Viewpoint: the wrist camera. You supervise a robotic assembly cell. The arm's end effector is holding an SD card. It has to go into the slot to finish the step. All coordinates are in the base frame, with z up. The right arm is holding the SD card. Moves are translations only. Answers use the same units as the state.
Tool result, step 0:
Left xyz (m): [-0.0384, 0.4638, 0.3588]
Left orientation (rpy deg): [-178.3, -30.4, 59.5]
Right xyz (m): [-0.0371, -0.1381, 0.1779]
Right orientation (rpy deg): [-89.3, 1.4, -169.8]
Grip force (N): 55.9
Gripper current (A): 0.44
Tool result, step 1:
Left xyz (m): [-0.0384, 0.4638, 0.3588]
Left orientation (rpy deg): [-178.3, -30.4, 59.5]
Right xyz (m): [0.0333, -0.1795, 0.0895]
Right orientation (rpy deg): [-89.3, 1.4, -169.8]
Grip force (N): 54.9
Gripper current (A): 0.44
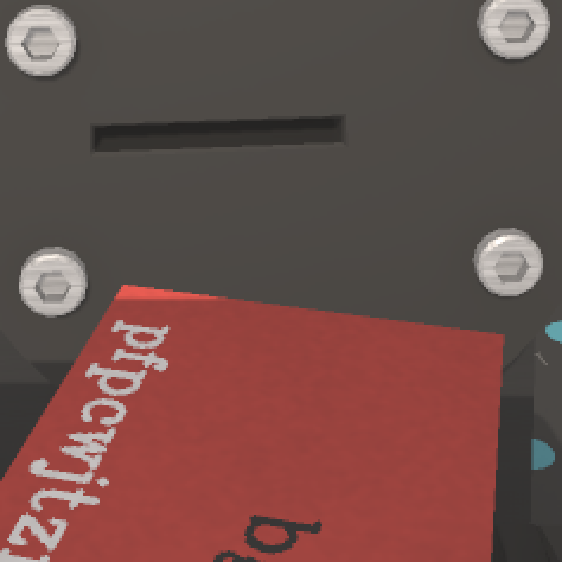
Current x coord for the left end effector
-0.0384 m
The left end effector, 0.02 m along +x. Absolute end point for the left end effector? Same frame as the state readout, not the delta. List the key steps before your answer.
Now at [-0.0384, 0.4638, 0.3588]
Move by [0.0200, 0.0000, 0.0000]
x: -0.0384 + 0.0200 = -0.0184
y: 0.4638 + 0.0000 = 0.4638
z: 0.3588 + 0.0000 = 0.3588
So: [-0.0184, 0.4638, 0.3588]
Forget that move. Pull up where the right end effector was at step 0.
[-0.0371, -0.1381, 0.1779]
